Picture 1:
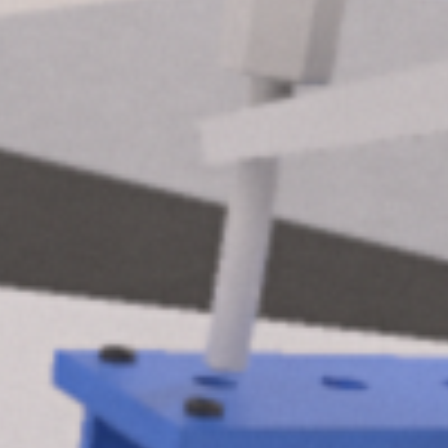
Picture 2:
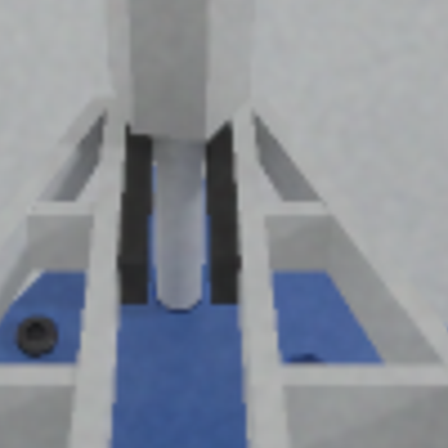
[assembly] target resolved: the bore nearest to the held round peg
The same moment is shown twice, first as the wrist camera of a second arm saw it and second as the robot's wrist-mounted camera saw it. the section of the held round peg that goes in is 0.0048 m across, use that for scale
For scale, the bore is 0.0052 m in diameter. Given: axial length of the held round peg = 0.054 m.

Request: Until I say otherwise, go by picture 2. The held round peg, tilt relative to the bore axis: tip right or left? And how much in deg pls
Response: Left, 1 degree
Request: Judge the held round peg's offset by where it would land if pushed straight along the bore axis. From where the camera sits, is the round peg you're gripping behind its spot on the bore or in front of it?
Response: In front
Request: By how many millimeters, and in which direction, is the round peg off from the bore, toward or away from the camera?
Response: 1 mm toward the camera
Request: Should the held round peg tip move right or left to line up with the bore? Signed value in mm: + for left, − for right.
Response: 0
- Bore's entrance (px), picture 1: [214, 382]
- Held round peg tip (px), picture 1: [224, 370]
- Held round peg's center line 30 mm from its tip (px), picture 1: [270, 94]
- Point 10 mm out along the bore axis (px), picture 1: [226, 293]
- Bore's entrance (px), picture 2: [177, 293]
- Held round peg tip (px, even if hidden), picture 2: [179, 292]
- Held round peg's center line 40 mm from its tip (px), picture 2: [179, 31]
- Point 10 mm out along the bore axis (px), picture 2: [175, 237]
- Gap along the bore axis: 2 mm
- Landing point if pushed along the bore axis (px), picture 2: [179, 300]
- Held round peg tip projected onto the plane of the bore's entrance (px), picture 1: [222, 383]
